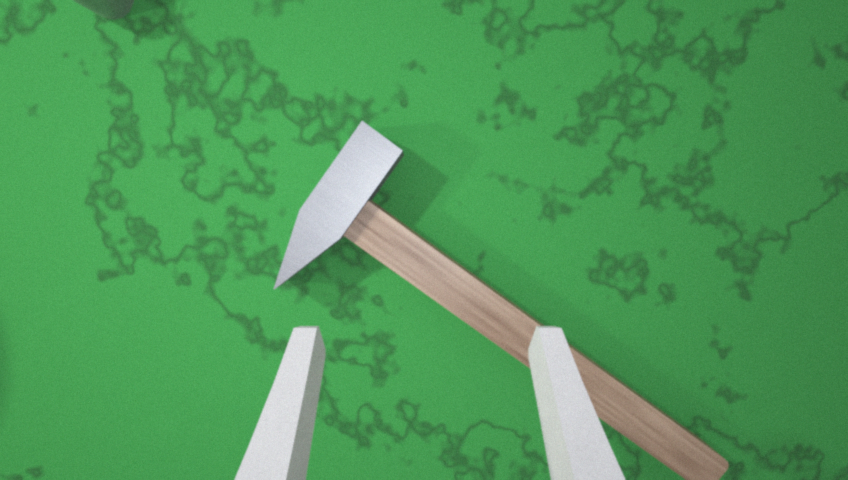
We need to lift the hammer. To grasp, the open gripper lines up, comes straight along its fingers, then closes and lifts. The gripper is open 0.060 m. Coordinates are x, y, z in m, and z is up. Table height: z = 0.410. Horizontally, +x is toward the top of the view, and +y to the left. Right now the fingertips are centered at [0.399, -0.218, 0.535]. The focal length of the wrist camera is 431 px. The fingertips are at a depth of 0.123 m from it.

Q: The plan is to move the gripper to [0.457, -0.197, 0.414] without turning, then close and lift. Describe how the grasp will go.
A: A finger hits the hammer on the way in.
